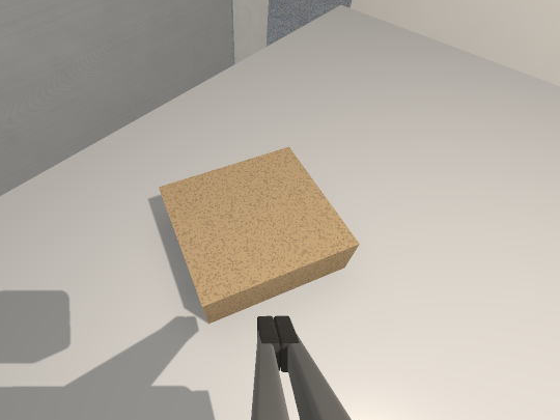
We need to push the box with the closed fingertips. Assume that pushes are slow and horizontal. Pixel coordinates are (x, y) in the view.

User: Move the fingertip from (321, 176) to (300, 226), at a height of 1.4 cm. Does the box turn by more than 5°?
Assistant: Yes
